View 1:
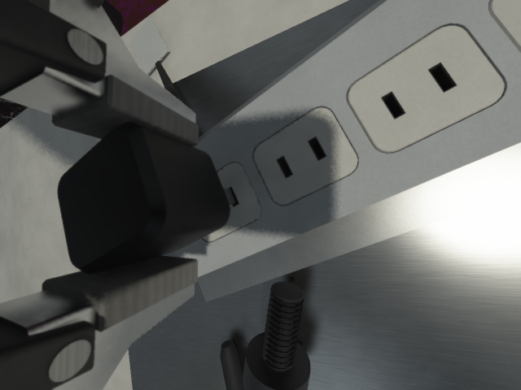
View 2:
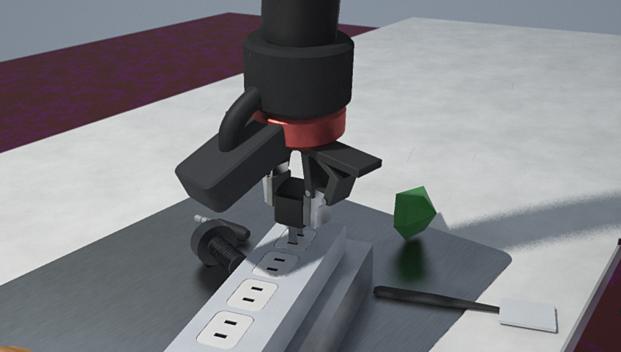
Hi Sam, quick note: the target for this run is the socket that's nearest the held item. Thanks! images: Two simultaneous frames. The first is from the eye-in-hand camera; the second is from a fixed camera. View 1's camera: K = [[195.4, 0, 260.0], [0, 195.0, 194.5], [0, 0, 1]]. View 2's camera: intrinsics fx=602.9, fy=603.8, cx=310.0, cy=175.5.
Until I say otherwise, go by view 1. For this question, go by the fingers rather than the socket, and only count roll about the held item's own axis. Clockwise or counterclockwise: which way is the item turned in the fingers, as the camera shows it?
counterclockwise
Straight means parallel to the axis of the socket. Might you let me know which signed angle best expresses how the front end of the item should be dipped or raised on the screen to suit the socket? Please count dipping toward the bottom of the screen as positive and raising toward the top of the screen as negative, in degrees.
-4.4°
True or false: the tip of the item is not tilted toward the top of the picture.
True
